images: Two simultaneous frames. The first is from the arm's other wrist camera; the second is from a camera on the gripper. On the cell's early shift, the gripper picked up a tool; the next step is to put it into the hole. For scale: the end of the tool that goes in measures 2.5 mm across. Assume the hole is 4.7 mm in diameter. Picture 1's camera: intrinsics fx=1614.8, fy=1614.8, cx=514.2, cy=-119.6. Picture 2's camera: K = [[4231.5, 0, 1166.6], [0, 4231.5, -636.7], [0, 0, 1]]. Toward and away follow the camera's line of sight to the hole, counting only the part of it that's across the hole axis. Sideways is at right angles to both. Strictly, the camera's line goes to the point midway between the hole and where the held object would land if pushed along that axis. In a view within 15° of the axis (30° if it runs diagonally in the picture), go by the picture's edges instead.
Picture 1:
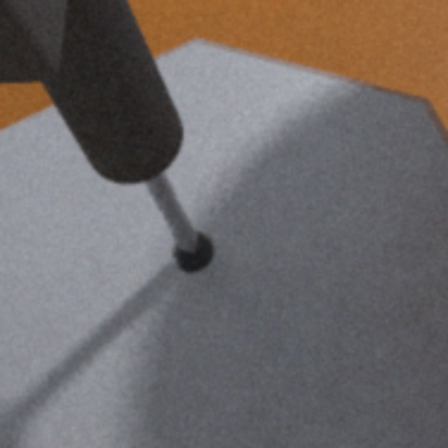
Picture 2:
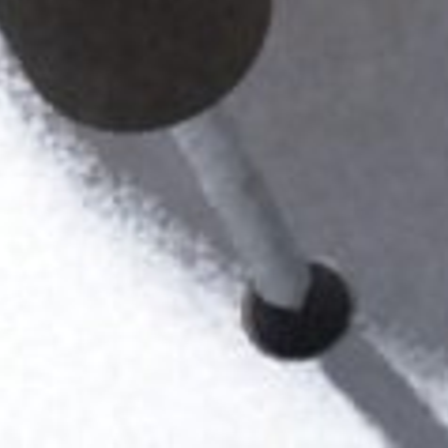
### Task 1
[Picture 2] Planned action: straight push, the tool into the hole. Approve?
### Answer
Yes. It's lined up and straight, so slide it straight in.
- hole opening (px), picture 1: [193, 251]
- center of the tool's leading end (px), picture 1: [193, 251]
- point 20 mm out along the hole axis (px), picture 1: [163, 191]
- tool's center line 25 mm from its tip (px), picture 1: [152, 173]
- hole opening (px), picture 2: [299, 307]
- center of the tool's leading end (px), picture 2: [297, 306]
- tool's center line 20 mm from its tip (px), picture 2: [215, 148]
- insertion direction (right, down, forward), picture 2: [0.00, 0.53, 0.85]
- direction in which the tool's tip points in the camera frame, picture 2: [0.00, 0.52, 0.85]
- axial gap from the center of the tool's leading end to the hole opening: 0.2 mm
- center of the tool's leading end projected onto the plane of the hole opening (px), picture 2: [298, 307]
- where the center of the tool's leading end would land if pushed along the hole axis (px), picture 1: [193, 251]
